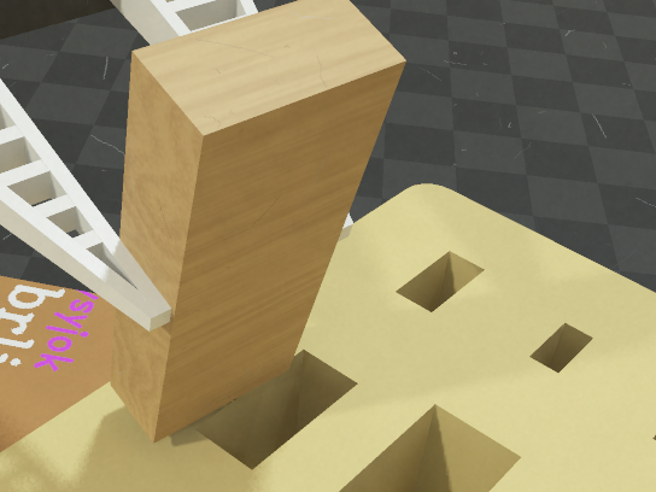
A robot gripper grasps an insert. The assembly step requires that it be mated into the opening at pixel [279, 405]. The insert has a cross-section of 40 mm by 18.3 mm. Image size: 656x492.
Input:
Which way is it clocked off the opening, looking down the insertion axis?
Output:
Clockwise
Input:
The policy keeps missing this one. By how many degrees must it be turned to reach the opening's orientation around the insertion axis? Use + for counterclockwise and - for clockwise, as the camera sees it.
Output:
10°
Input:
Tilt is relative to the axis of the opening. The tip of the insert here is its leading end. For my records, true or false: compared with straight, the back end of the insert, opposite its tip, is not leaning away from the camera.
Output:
True
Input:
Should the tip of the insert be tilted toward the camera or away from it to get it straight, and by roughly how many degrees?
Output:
Toward the camera, 14°
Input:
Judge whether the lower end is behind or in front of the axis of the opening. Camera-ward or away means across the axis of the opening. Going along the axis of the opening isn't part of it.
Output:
Behind
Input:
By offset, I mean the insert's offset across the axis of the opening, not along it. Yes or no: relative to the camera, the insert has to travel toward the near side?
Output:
Yes
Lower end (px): (202, 377)
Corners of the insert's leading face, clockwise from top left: (110, 384), (246, 317), (288, 369), (153, 443)
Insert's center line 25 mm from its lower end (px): (215, 318)
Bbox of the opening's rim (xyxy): [195, 349, 358, 470]
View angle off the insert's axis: 32 degrees
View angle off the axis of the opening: 44 degrees
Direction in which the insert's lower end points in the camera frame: [-0.25, 0.47, 0.85]
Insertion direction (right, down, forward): [-0.09, 0.68, 0.73]
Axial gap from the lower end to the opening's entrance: 7 mm
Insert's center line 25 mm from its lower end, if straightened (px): (200, 296)
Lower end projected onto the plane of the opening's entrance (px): (202, 397)
